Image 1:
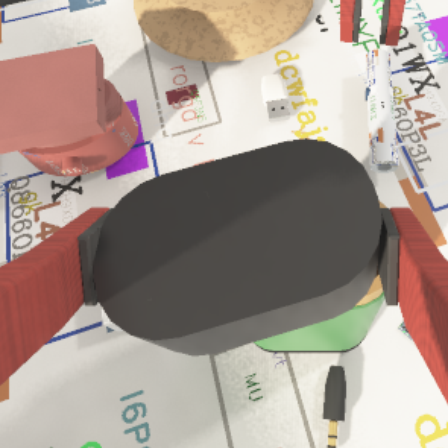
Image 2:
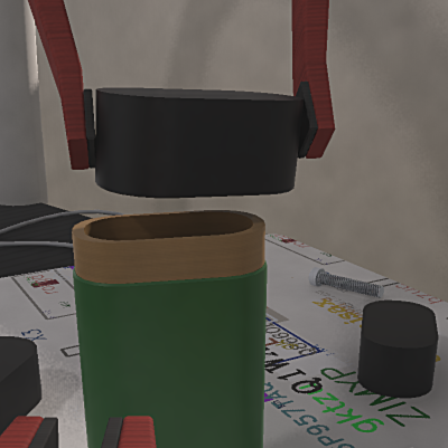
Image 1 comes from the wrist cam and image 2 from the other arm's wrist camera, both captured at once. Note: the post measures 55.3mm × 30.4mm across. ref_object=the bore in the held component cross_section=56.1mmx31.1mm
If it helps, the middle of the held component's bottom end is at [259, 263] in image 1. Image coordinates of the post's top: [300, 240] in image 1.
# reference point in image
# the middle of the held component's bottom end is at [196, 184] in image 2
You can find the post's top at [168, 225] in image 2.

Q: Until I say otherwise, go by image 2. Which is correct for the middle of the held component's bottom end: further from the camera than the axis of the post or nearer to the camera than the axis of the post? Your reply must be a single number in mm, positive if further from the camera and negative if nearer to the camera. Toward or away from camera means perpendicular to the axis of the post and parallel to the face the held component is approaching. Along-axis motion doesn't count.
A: +10.1
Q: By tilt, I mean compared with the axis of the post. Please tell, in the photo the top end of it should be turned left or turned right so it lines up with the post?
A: left
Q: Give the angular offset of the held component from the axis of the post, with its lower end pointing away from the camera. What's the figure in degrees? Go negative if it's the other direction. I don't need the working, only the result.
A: -1
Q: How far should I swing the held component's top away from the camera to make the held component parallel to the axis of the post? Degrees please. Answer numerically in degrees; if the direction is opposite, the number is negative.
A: -1
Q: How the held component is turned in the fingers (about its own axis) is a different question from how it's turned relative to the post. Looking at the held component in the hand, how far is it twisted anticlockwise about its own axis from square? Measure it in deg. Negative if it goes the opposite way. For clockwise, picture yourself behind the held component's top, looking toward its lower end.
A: +15
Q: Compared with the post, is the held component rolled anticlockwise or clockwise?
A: anticlockwise
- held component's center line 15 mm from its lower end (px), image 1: [247, 245]
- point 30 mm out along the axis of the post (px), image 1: [295, 198]
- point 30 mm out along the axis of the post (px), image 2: [165, 118]
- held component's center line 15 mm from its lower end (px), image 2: [199, 132]
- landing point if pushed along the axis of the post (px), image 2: [196, 215]
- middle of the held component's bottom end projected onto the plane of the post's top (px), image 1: [263, 273]
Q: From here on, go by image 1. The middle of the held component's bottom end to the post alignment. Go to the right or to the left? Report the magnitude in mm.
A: 11.5 mm right
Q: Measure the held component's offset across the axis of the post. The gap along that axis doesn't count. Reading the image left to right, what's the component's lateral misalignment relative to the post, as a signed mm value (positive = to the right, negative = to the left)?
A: -11.5 mm
